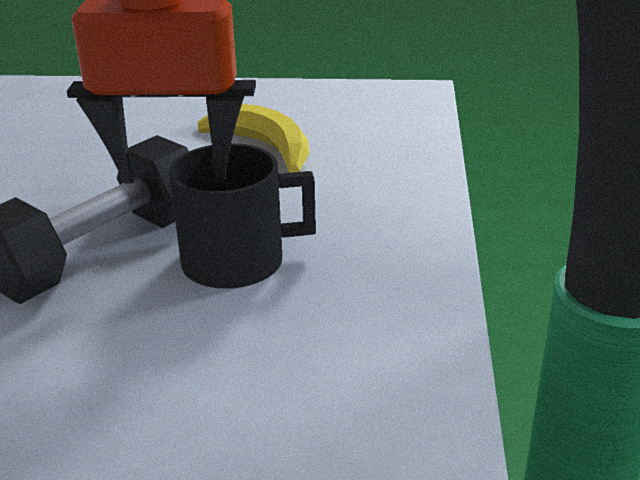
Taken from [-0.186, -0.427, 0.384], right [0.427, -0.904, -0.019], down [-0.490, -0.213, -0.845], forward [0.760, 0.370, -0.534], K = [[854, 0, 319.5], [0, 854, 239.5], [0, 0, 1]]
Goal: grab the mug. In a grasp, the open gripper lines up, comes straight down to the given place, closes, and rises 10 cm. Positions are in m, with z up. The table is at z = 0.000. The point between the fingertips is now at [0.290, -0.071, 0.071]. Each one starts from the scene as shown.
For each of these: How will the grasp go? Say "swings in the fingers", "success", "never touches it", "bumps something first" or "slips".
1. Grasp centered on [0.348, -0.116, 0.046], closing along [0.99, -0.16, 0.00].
success
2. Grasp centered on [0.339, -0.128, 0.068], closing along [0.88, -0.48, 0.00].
success
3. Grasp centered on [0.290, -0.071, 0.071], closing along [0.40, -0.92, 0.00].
success
